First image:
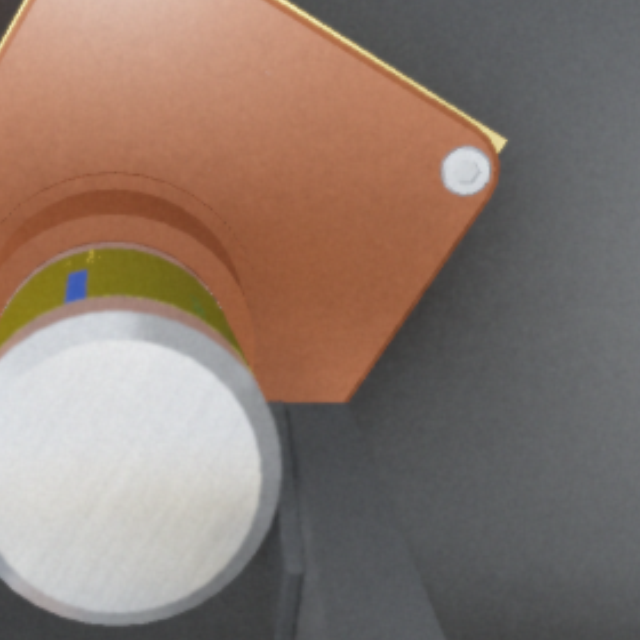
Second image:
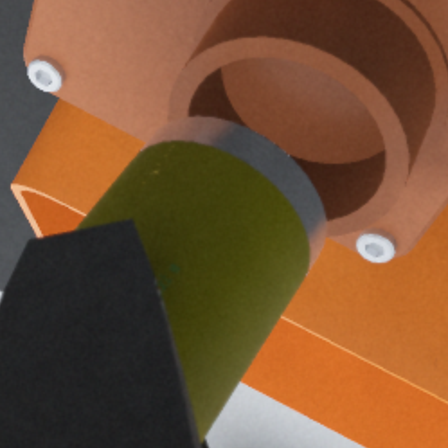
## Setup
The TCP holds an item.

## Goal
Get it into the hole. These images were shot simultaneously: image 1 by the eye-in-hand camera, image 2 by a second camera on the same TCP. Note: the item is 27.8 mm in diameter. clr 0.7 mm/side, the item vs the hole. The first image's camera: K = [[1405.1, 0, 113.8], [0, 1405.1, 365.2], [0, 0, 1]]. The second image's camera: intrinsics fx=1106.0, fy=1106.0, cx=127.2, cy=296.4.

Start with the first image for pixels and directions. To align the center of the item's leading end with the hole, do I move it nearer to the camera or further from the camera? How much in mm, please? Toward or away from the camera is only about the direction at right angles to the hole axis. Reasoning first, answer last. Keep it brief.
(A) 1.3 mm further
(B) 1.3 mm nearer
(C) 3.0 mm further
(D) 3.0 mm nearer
The first image: leading end at [112, 358], hole at [113, 353]
The second image: leading end at [238, 191], hole at [283, 144]
Let g be the gap along the axis, d the offset away from the first image's camera, and s the offset to the right in the first image
s ≈ -0.1 mm
In the first image it looks 0.5 mm out along the axis: 0.32 g + 0.95 d = 0.5
In the second image it looks 8.3 mm out along the axis: 0.69 g - 0.36 d - 0.63 s = 8.3
Solving: g = 10.4 mm, d = -3.0 mm
Final answer: C
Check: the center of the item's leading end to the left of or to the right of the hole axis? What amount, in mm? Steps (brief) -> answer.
Leading end at [112, 358], hole at [113, 353]
Gap along the axis ≈ 10.4 mm
Pushed straight in, it lands at [112, 330]
Its miss has a component of 0.6 px to the left
Scale that way ≈ 8.06 px/mm
Offset = 0.6 / 8.06 = 0.1 mm
Final answer: 0.1 mm left
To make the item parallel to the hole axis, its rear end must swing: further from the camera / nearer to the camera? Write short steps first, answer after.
If it were straight, the item would be seen about 19° from end-on
It's seen about 12° from end-on
Its rear end leans 19 - 12 = 7° nearer to the camera, so its leading end points further from the camera
Final answer: Further
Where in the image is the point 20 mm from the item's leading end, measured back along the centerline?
[114, 399]
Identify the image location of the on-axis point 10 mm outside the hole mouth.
[113, 380]
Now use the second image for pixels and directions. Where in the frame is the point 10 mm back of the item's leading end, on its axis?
[204, 238]
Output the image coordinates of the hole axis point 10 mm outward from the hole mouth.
[259, 190]
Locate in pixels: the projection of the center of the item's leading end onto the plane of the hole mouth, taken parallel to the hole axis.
[263, 143]
